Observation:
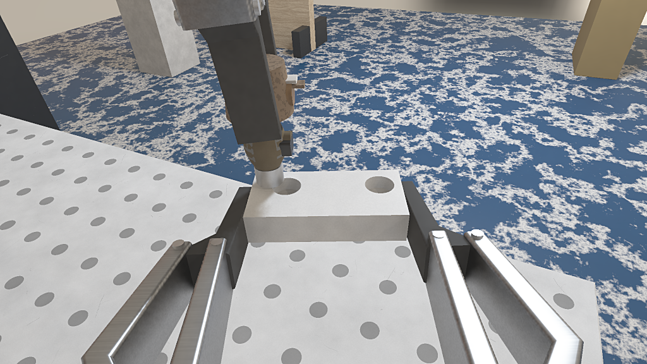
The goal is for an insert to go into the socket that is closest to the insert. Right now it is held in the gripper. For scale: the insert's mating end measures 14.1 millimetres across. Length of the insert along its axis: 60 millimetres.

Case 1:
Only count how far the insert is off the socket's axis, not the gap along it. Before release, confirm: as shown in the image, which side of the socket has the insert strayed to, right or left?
Left

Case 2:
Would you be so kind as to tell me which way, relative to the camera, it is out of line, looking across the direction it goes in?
Away from the camera

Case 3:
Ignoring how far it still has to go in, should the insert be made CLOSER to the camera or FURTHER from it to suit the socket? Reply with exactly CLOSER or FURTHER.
CLOSER
